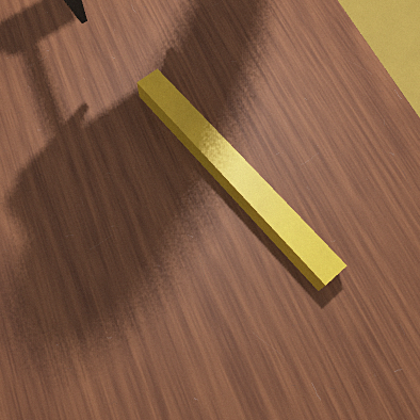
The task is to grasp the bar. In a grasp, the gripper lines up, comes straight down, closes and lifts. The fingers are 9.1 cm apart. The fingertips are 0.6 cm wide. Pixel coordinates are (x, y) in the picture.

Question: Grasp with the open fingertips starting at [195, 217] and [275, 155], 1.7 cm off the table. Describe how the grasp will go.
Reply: It's held firmly, and lifts cleanly.
